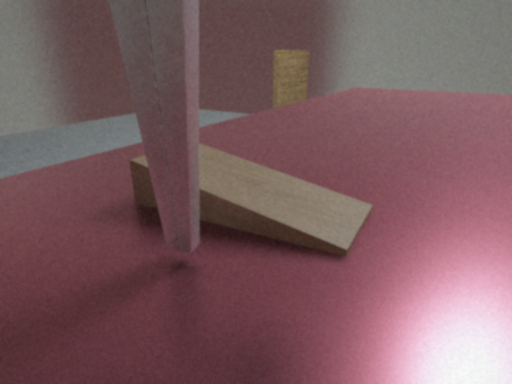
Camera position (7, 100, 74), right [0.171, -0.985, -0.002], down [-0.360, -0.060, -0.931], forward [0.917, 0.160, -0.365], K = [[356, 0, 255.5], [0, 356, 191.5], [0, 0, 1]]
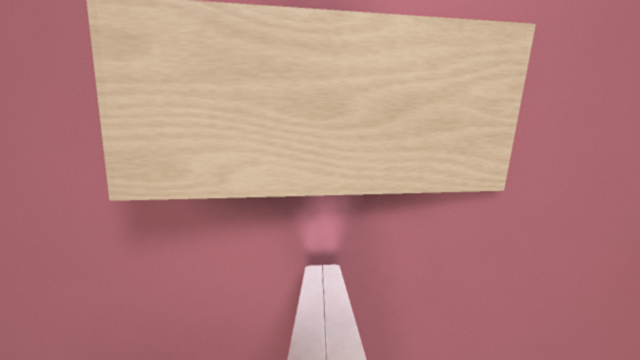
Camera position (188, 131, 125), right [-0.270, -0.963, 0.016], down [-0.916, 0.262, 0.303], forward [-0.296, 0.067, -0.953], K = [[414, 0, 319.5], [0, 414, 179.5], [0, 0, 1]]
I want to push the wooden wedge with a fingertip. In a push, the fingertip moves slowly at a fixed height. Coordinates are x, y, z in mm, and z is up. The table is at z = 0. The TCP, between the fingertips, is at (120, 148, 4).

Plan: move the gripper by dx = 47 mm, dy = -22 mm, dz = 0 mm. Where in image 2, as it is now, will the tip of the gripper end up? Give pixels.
(352, 116)

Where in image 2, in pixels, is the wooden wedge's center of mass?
(277, 103)

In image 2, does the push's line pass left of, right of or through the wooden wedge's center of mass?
Right of it

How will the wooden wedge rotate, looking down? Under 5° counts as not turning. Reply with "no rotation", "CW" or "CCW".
CCW
